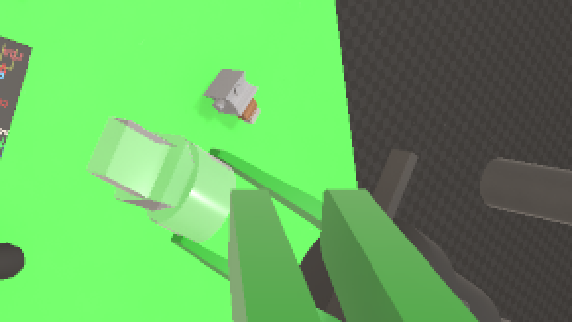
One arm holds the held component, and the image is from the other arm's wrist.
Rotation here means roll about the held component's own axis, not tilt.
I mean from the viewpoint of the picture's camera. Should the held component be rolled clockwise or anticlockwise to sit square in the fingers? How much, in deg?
1° clockwise
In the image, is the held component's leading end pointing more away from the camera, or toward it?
Toward
